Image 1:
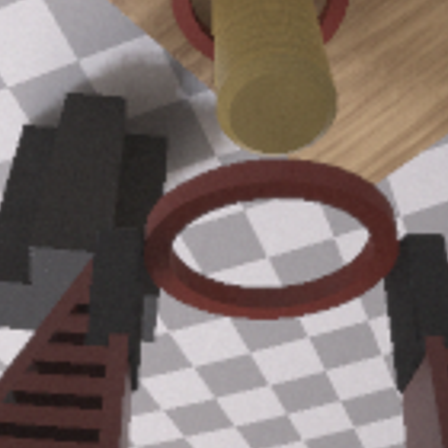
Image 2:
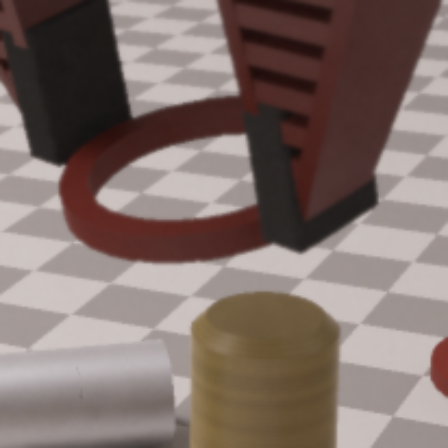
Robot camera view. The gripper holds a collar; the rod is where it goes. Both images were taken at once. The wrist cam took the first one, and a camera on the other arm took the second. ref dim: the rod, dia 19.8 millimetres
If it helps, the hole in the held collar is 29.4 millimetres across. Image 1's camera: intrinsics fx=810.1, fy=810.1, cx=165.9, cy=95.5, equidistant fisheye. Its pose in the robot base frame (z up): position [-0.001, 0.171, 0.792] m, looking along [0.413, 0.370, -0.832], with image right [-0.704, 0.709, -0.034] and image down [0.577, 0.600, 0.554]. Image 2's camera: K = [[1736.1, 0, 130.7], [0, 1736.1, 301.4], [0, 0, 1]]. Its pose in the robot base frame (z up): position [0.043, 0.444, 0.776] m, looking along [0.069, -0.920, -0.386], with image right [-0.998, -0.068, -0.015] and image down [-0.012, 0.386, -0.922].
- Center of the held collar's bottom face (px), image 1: x=270, y=236
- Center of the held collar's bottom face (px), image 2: x=208, y=189

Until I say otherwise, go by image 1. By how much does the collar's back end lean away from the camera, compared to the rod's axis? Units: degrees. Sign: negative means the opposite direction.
12

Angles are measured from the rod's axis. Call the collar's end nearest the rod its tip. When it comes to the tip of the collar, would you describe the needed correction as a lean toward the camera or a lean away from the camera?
Away
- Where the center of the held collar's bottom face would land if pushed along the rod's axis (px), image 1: x=263, y=157
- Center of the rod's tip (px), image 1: x=278, y=114
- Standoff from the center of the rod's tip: 19.0 mm

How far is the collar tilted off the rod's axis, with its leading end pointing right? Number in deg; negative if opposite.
2
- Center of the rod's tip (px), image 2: x=265, y=314

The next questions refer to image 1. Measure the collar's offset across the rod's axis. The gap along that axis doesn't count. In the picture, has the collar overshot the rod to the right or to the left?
It has overshot to the left.
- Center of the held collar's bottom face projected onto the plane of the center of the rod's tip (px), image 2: x=208, y=328
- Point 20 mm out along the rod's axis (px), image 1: x=289, y=197
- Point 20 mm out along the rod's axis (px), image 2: x=267, y=169

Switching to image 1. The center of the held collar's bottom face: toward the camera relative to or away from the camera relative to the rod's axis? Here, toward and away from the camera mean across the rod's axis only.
Away

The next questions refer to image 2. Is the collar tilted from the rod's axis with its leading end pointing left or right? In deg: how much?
Right, 9°
